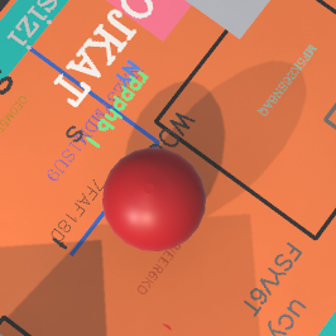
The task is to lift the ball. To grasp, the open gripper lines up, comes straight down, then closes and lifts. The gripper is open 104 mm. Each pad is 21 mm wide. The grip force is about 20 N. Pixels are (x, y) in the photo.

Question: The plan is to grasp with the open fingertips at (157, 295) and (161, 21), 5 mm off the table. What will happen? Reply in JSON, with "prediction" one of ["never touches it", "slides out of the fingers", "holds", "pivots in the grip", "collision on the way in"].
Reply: {"prediction": "holds"}
